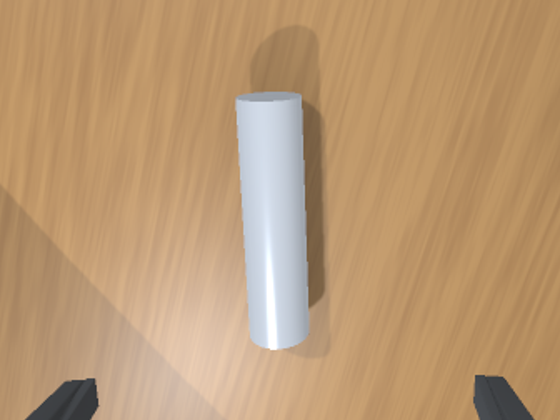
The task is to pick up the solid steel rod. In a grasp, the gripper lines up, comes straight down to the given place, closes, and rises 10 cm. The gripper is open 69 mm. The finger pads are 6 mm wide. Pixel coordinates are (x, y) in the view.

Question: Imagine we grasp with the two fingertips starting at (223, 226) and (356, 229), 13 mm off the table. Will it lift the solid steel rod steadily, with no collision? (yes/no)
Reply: yes
